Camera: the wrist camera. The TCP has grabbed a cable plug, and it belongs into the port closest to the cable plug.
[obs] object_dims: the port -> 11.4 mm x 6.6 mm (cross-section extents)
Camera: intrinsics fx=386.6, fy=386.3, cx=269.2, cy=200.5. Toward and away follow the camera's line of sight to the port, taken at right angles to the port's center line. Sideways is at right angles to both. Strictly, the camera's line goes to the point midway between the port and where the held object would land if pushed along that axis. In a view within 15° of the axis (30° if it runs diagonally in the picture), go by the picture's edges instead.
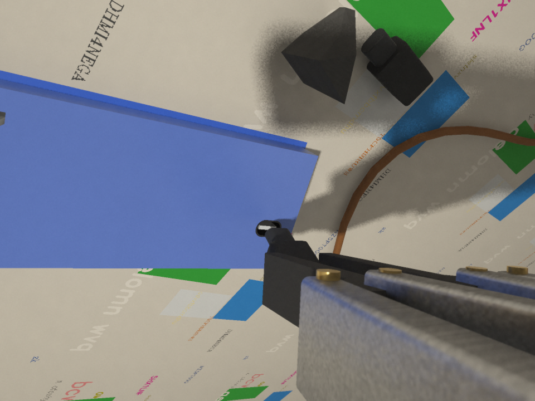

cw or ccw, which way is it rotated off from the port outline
ccw
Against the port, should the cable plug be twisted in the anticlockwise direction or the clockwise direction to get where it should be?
clockwise
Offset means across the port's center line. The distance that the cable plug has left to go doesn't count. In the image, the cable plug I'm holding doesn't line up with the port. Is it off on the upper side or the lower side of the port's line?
upper
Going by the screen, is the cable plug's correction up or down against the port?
The correction is down on the screen.
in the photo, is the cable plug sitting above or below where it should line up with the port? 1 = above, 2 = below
1
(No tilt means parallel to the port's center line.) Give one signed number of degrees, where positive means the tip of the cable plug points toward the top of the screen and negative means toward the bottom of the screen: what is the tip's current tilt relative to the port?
12.1
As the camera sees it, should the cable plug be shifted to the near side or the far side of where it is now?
the far side
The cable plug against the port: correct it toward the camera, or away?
away
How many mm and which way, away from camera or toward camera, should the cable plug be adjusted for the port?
3.8 mm away from the camera.
